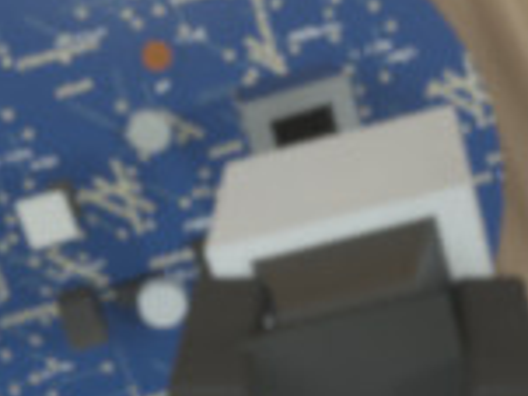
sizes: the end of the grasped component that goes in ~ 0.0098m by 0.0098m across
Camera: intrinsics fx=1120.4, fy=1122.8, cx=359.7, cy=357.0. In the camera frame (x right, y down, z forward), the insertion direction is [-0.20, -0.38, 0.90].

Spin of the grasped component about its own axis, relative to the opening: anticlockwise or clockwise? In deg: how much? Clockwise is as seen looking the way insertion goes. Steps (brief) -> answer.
Across its tip, its midline runs from [328, 173] to [396, 156]
Matched to the opening, that would run from [327, 172] to [397, 157]
So it's rolled about 2° anticlockwise
Answer: 2° anticlockwise

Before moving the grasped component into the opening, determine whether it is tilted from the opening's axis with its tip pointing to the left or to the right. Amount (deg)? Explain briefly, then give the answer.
Tip at [362, 165]
50 mm back along its center line: [363, 377]
If it were straight, that would be at [471, 291]
The difference has a component of 102.5 px to the left
At about 10.66 px/mm, that's 102.5 / 10.66 = 9.6 mm
Its back end leans asin(9.6 / 50) = 11° that way, so its tip points to the right
Answer: 11° right

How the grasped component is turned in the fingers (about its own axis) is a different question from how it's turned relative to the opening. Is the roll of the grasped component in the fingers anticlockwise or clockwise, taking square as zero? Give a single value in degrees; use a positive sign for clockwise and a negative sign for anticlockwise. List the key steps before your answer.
Across its tip, its midline runs from [328, 173] to [396, 156]
Square in the fingers, that would run from [326, 165] to [397, 165]
So it's rolled about 15° anticlockwise
Answer: -15

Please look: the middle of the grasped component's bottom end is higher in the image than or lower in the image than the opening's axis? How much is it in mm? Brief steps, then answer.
Tip at [362, 165], opening at [308, 142]
Gap along the axis ≈ 31.3 mm
Pushed straight in, it lands at [322, 119]
Its miss has a component of 23.0 px toward the top of the picture
Scale that way ≈ 6.42 px/mm
Offset = 23.0 / 6.42 = 3.6 mm
Answer: 3.6 mm higher

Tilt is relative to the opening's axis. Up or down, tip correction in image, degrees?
Down 10°

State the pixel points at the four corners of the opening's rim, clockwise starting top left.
[268, 120], [331, 101], [348, 164], [286, 183]

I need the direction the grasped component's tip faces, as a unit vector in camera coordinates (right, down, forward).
[0.00, -0.54, 0.84]
